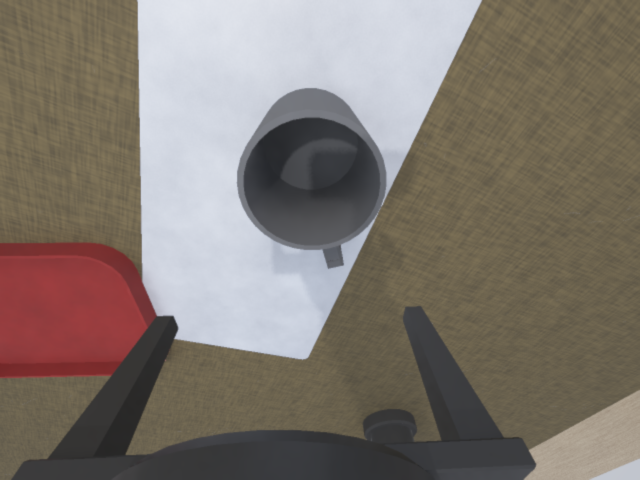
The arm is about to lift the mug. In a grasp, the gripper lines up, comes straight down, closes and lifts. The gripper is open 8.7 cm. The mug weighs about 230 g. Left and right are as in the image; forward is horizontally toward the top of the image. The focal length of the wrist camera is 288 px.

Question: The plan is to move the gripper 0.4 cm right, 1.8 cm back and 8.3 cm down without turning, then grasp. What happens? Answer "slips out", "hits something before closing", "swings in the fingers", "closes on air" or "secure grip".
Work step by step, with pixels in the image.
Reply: Open fingertips: (238, 239) and (371, 235)
Their height above the table: 8.0 cm
Way in: clear.
The fingers overlap it by 1.0 cm from their tips.
They meet a corner or a slope.
That's too steep for friction to hold.
Answer: slips out

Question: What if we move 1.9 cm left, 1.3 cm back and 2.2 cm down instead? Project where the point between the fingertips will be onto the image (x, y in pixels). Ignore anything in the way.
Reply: (254, 300)

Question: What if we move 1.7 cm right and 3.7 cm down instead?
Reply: (330, 257)

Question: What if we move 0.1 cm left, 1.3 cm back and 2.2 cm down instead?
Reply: (292, 298)

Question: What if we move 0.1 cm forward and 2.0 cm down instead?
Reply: (293, 280)
